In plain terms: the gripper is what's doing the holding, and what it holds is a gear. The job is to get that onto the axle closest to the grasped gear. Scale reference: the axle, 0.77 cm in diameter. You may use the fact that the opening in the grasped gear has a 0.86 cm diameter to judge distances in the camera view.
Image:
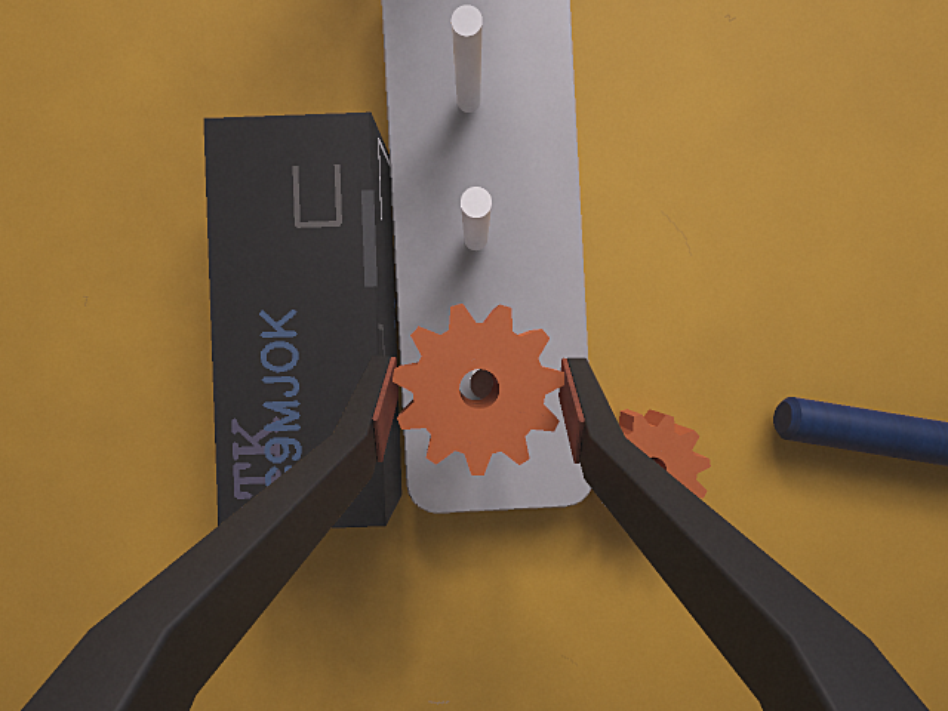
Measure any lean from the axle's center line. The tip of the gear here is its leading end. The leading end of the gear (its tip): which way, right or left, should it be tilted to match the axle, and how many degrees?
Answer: Right, 3°
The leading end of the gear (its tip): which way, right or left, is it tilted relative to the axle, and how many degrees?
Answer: Left, 3°
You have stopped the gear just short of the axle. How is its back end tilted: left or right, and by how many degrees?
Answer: Right, 3°
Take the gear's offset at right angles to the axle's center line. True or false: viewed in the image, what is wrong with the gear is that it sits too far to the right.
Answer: False
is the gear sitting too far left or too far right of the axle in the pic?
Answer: too far left
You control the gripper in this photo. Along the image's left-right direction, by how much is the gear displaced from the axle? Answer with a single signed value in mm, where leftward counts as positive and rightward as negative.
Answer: +2.4 mm
